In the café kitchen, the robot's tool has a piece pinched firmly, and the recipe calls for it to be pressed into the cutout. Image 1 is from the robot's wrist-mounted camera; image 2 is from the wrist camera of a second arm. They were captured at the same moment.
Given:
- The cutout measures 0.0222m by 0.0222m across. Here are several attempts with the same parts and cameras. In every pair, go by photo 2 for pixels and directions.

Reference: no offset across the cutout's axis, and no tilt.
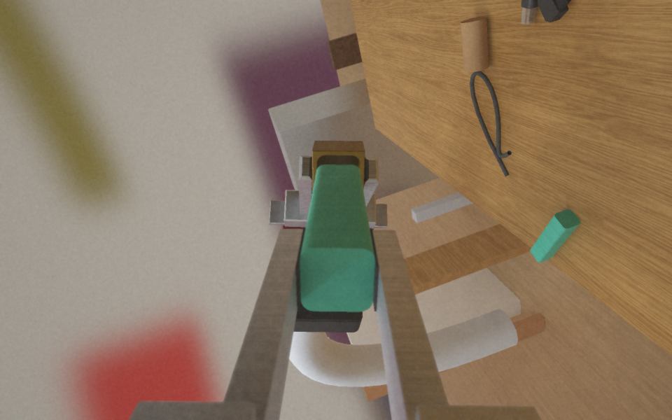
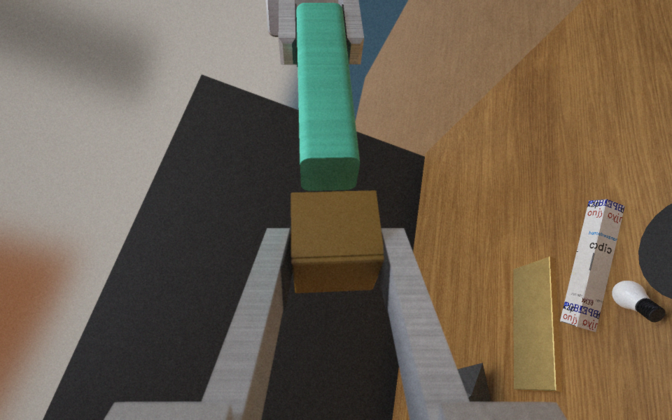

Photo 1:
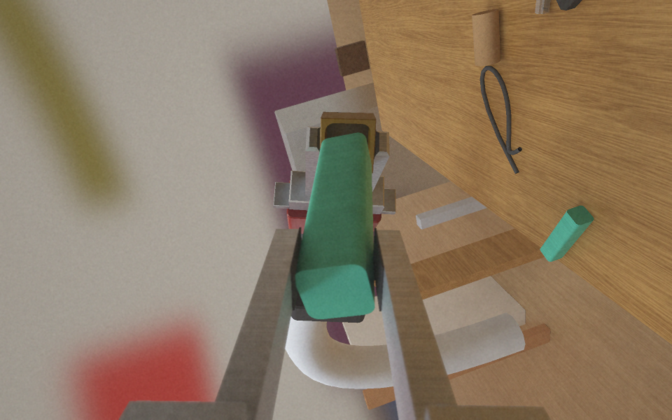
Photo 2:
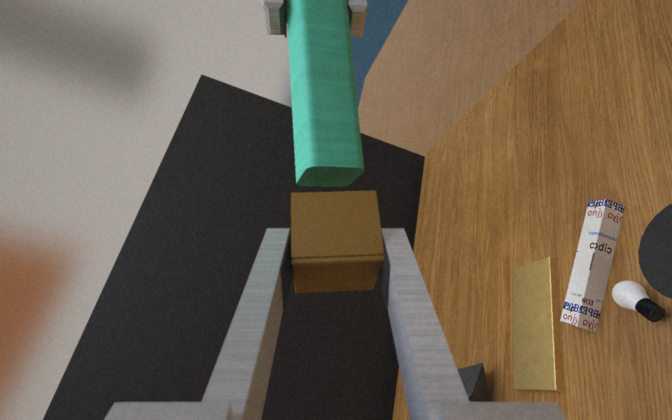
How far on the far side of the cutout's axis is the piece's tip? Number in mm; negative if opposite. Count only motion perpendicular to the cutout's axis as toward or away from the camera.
-1.8
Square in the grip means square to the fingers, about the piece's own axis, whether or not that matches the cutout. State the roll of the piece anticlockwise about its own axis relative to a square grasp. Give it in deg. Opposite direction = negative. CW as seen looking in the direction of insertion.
+14
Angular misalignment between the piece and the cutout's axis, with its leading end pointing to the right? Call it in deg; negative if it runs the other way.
+1
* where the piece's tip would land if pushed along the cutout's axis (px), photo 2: (331, 209)

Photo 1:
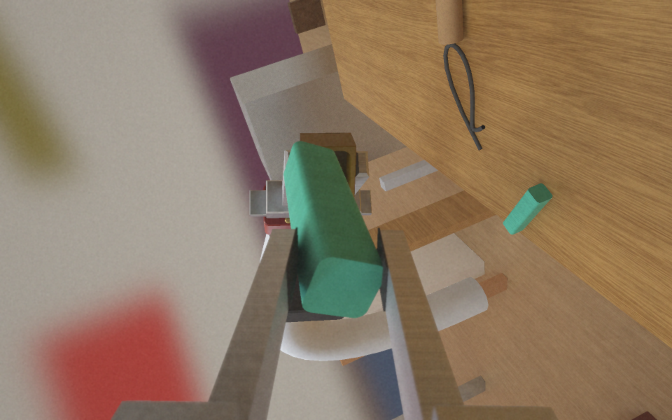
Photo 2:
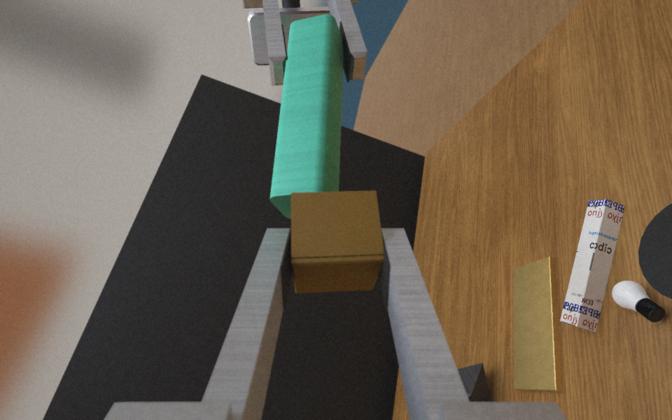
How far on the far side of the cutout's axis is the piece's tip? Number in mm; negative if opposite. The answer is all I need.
+5.9
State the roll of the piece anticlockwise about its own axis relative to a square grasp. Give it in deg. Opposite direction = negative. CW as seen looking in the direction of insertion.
-20
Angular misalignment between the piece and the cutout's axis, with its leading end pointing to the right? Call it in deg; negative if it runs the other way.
-6
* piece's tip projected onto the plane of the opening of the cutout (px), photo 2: (305, 221)

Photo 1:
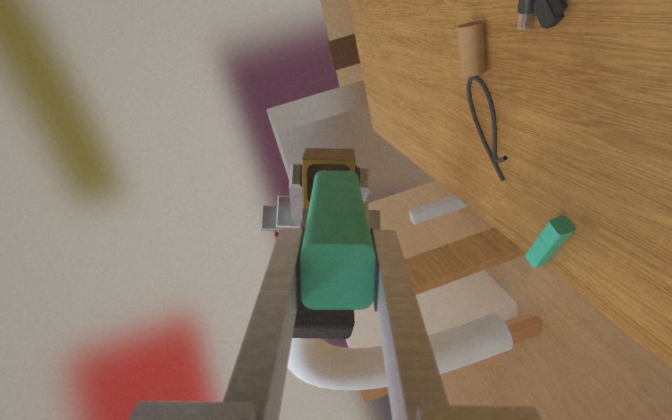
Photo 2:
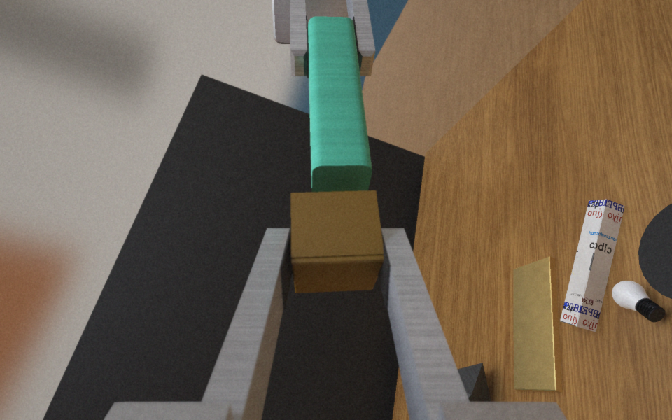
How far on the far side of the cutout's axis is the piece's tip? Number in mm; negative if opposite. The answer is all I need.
+0.9
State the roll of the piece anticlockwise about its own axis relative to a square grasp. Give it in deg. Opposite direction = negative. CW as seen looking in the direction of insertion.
0
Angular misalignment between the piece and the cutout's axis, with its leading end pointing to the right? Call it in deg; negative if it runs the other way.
0
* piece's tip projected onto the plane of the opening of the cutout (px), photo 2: (343, 212)
